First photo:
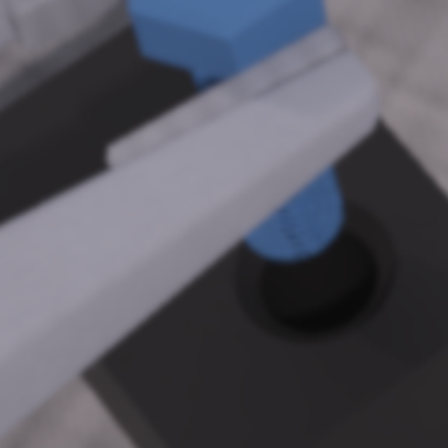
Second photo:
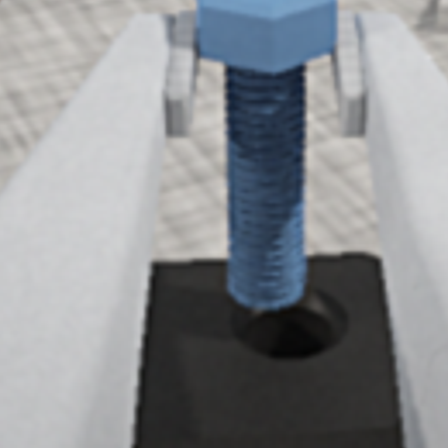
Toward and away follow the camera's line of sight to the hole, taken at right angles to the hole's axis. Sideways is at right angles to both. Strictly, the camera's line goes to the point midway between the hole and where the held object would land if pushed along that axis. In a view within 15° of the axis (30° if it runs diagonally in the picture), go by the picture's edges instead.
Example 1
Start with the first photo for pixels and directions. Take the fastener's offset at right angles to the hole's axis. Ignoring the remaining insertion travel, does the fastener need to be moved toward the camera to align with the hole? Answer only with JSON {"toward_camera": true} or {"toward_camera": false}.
{"toward_camera": true}

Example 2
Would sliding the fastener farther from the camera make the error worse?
Yes

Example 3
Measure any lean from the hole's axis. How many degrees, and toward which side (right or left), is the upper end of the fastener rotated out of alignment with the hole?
2° to the right

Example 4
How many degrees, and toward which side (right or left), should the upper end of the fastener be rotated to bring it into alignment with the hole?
2° to the left

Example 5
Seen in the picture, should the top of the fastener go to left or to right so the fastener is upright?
left
